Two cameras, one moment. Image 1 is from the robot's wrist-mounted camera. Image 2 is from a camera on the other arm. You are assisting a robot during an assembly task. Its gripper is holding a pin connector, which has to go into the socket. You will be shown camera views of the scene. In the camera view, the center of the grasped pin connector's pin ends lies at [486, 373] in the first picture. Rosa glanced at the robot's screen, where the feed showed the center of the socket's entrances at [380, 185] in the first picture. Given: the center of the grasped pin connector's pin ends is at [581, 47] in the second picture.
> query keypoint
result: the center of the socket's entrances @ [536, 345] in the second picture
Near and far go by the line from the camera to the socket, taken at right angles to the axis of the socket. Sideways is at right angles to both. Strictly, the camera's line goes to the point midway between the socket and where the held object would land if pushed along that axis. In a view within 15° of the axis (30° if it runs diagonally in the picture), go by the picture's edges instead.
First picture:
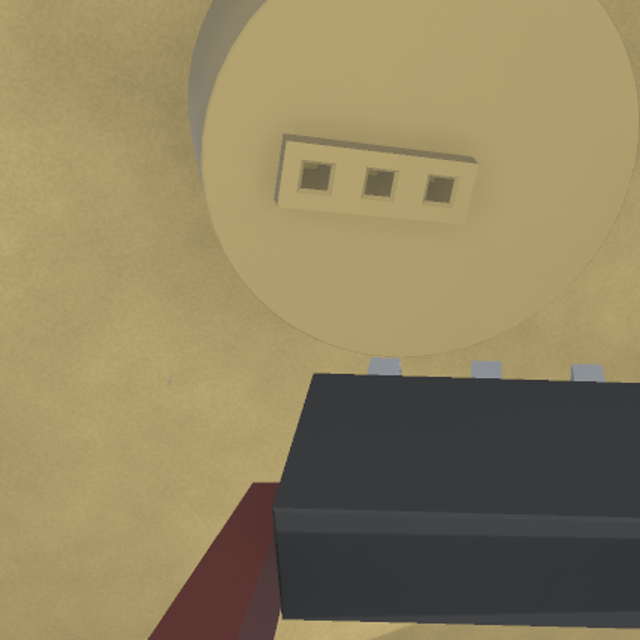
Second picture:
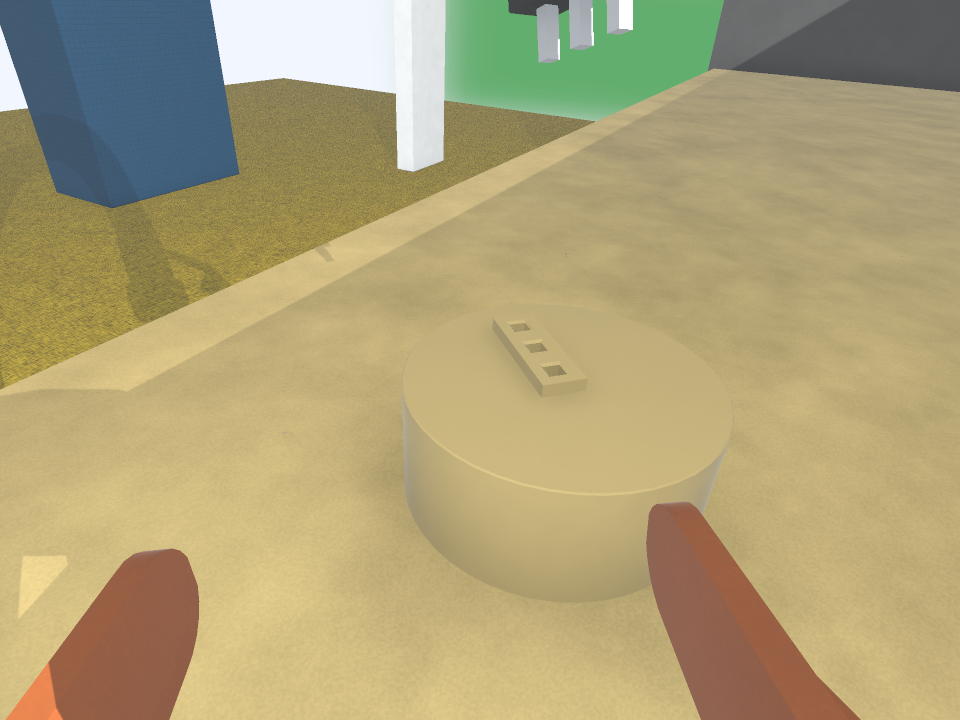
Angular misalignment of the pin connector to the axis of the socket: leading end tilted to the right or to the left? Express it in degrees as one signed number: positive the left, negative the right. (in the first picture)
-15.0
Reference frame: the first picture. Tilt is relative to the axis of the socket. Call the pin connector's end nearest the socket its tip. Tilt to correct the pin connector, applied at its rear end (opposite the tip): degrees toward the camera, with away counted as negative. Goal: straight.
-11.5°
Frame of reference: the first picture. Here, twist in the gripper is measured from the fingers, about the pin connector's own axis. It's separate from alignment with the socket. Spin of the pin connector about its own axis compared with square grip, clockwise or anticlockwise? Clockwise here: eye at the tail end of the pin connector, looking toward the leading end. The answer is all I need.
Clockwise
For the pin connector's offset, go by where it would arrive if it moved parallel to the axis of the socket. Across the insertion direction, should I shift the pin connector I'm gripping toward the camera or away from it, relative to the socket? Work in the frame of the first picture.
I should shift it away from the camera.
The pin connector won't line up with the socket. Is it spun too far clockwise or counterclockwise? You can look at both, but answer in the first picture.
It's spun 11.4° too far counterclockwise.
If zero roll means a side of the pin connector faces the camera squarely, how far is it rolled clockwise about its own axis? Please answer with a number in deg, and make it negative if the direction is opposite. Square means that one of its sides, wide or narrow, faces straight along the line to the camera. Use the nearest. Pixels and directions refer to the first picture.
+2.1
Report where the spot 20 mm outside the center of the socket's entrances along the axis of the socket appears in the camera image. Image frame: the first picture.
[407, 230]
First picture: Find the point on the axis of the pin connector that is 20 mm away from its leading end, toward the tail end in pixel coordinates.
[486, 475]
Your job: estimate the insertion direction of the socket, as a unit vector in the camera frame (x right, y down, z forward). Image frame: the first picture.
[-0.32, -0.51, 0.80]
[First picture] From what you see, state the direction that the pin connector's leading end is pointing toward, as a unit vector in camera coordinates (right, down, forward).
[0.00, -0.48, 0.88]
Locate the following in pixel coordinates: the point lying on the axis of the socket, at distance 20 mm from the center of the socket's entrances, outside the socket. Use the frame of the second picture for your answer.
[544, 279]
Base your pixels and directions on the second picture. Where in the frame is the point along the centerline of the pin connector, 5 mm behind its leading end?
[581, 22]
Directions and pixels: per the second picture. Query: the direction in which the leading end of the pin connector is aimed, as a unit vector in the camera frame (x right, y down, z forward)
[0.07, 0.97, 0.25]
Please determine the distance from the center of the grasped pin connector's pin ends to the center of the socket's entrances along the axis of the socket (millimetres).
73.3
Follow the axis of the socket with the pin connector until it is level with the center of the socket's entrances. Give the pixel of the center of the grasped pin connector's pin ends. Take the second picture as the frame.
[545, 334]
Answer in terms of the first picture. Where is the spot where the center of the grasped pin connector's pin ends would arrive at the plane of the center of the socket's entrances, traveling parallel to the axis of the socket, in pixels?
[358, 156]
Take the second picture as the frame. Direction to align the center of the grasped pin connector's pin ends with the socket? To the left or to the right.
Left
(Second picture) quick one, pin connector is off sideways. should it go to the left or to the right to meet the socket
to the left
